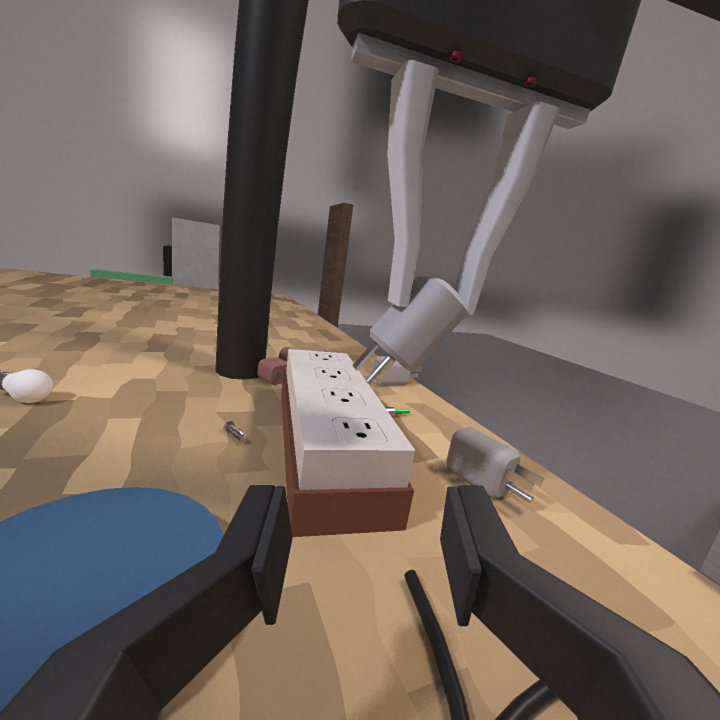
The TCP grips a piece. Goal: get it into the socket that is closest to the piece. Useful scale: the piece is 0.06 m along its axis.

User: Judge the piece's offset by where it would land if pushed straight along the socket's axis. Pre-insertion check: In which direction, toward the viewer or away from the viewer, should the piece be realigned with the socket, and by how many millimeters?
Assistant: Away from the viewer, 6.7 mm

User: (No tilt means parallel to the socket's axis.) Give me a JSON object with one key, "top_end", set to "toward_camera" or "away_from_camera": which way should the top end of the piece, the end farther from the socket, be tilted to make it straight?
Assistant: {"top_end": "toward_camera"}

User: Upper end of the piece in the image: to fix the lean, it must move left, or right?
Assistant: left

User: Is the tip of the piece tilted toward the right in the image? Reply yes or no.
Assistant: no

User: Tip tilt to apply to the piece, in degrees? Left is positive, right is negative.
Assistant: -33.1°

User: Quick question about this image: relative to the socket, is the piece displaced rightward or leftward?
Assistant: It's displaced leftward.

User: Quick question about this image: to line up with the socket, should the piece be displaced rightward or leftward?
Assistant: It should be displaced rightward.

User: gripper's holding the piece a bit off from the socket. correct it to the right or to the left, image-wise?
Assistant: to the right
